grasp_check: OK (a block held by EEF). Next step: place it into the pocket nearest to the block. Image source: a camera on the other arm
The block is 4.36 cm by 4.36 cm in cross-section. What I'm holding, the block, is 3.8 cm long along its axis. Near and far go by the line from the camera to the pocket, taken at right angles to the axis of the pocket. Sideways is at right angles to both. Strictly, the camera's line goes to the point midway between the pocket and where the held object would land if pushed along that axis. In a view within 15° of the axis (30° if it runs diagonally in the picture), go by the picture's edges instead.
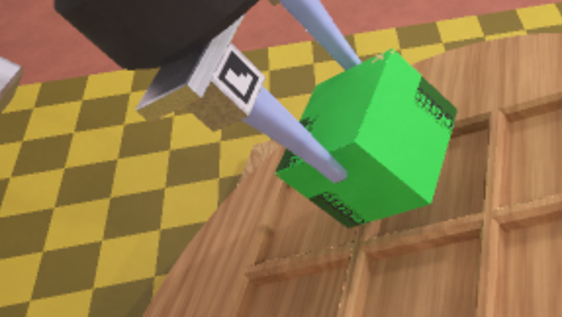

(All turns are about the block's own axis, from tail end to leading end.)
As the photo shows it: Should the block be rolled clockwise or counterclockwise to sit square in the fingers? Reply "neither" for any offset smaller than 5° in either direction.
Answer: counterclockwise
